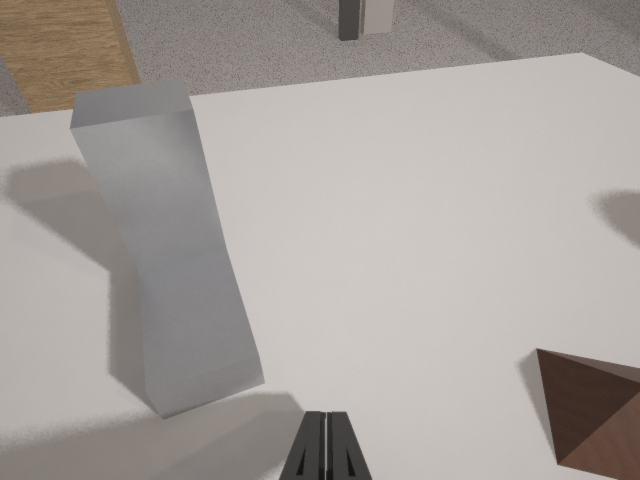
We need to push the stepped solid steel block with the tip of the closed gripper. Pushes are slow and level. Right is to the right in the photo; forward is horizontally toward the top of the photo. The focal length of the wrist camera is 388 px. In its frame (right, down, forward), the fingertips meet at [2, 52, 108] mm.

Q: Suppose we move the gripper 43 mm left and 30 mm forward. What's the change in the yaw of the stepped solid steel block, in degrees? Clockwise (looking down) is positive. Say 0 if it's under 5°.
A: 13
